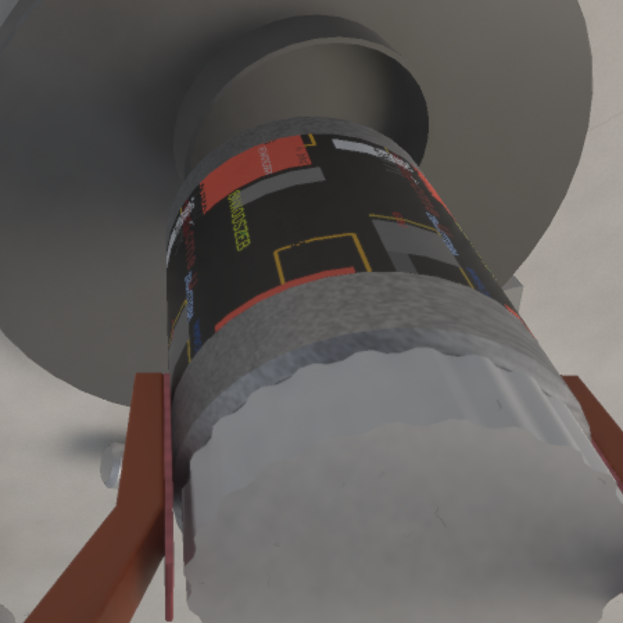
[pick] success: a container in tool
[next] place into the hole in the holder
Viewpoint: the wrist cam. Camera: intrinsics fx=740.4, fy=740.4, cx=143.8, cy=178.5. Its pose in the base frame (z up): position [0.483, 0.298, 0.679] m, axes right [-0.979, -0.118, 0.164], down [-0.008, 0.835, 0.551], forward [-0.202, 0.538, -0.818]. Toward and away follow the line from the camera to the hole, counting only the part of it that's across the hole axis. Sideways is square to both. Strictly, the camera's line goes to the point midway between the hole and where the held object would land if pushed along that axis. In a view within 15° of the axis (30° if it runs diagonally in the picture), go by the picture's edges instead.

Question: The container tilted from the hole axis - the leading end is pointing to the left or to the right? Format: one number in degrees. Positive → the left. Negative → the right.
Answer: -5.8
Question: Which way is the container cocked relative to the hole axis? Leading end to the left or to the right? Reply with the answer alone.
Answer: Right
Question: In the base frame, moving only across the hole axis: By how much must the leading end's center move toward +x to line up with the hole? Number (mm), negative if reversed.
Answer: -9.3
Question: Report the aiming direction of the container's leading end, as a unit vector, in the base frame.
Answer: [-0.19, 0.08, -0.98]
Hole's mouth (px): (310, 158)
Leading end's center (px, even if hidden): (297, 233)
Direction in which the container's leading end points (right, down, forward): [0.01, -0.47, 0.88]
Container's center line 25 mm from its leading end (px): (318, 300)
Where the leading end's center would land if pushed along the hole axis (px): (269, 183)
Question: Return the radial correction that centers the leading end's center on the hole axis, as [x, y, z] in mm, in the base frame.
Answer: [-9.3, -7.6, 0.0]
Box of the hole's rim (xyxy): [190, 44, 428, 254]
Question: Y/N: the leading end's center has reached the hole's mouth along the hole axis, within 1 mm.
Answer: No
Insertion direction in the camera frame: [-0.16, -0.55, 0.82]
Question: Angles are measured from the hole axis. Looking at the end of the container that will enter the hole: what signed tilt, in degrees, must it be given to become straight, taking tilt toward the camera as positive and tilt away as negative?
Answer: 10.2°
